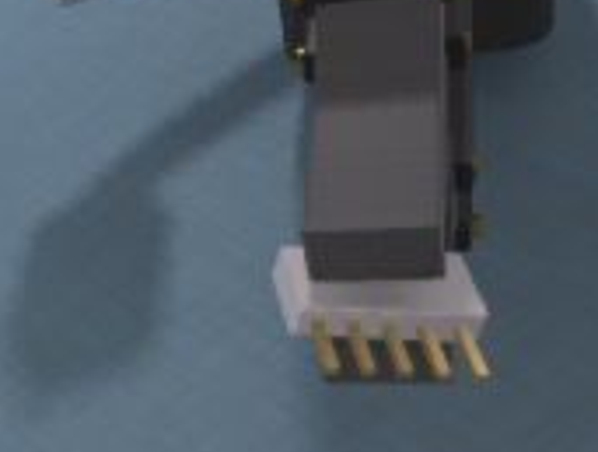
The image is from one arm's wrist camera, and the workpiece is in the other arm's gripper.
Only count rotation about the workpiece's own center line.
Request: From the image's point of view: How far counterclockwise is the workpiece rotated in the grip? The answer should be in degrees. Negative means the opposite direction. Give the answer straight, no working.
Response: -20

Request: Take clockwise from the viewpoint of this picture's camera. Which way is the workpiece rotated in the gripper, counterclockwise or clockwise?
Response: Clockwise
